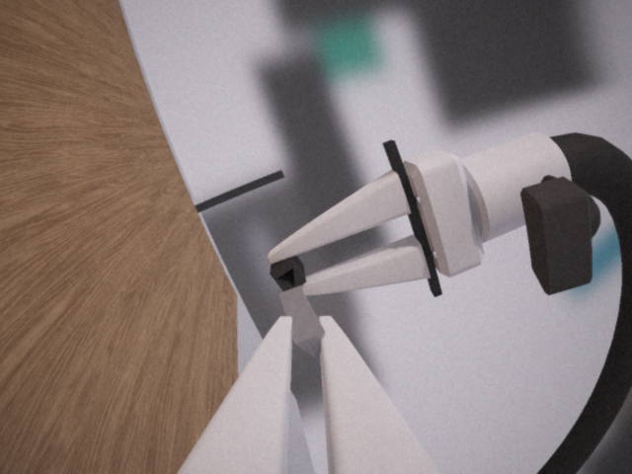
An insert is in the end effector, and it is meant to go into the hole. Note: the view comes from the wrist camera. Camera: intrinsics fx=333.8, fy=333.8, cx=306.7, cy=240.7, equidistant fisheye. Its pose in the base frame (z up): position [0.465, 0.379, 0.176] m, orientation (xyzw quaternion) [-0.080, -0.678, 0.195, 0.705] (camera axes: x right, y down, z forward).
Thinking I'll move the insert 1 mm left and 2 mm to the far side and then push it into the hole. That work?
Not yet. That move goes the wrong way. Tilt the insert's back end 7° left and 4° to the far side, pivoting on its tip. Roll it 17° counterclockwise, as seen from its back end. Shift the insert 1 mm left and 2 mm to the near side. Then push it straight in.

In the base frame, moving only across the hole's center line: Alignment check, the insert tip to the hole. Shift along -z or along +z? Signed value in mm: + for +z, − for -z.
-1

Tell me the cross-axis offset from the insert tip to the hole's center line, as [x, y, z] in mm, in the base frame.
[0.8, -2.0, -0.7]

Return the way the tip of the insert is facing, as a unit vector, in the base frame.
[-0.93, -0.37, -0.04]

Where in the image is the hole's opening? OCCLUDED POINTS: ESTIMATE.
[288, 278]

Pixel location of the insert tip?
[291, 295]

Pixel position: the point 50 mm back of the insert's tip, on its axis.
[309, 336]

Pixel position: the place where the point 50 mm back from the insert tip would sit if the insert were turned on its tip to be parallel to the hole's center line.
[294, 345]

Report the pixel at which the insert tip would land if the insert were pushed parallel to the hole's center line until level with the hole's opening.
[290, 280]
